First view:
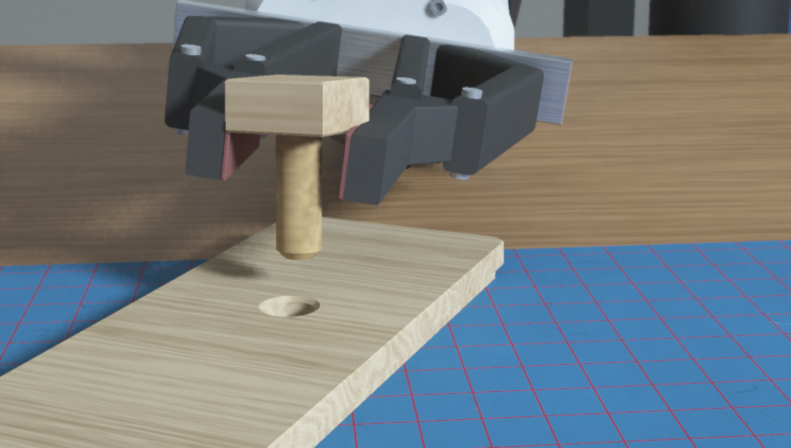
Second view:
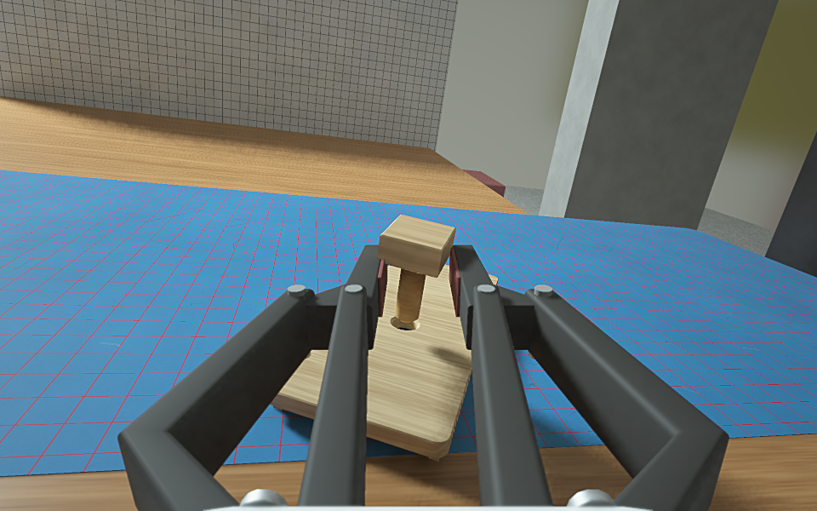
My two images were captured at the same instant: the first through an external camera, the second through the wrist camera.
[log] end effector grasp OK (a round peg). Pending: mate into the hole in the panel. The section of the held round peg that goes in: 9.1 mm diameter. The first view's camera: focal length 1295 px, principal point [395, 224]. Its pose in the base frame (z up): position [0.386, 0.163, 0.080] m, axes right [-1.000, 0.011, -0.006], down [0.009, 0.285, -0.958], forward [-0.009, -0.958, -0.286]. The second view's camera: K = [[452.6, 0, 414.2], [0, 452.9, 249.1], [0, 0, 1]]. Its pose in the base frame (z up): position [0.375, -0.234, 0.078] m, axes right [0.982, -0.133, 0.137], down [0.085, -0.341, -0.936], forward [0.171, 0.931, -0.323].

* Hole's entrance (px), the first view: [289, 306]
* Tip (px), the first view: [299, 257]
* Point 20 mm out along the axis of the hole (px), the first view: [286, 207]
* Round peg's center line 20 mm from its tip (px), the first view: [298, 158]
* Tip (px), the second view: [406, 318]
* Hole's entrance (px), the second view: [405, 322]
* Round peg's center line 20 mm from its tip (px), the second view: [413, 271]
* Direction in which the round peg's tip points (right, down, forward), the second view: [-0.14, 0.89, 0.44]
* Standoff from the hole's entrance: 7 mm
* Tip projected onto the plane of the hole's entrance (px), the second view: [403, 334]
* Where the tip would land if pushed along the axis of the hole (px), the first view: [300, 290]
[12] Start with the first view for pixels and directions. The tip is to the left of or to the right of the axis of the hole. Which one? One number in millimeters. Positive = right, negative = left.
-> 2
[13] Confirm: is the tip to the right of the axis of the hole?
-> Yes
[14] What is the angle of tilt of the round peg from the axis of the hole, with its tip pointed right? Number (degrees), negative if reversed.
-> -1
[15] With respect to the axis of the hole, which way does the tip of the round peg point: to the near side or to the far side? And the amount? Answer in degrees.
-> 7 degrees to the near side
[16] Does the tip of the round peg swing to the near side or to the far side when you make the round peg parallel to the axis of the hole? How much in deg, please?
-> 7 degrees to the far side
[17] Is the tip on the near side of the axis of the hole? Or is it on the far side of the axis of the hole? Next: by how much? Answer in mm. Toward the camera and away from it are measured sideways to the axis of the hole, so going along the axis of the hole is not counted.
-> 9 mm to the far side
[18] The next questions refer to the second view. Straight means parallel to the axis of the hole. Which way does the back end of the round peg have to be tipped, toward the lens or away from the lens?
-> Away from the lens
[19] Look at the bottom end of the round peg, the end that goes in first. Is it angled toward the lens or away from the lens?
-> away
